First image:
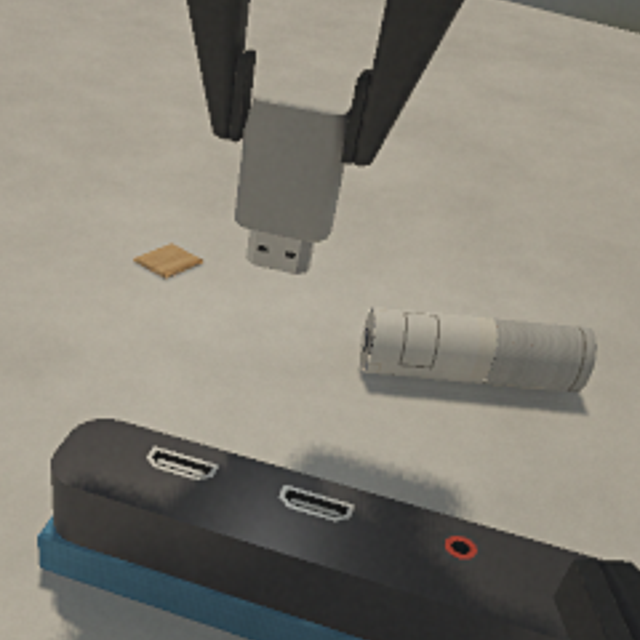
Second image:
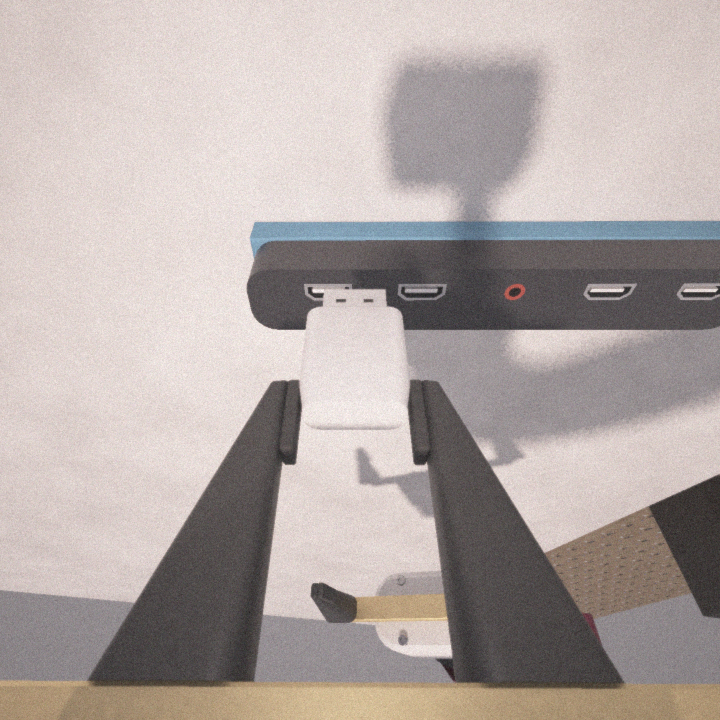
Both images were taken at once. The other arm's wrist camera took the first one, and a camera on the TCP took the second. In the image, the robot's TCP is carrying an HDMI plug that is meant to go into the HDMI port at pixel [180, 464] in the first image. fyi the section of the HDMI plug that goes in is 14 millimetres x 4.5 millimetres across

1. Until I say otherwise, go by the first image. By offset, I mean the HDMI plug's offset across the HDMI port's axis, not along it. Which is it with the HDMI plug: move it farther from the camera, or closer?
Move it closer to the camera, 25.0 mm.
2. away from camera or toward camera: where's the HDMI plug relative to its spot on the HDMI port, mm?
away from camera, 25.0 mm
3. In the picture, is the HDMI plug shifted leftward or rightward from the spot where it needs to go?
It's shifted rightward.
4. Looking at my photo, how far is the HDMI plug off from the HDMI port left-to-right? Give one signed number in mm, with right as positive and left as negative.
+16.0 mm
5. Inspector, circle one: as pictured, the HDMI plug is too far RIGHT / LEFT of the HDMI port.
Right
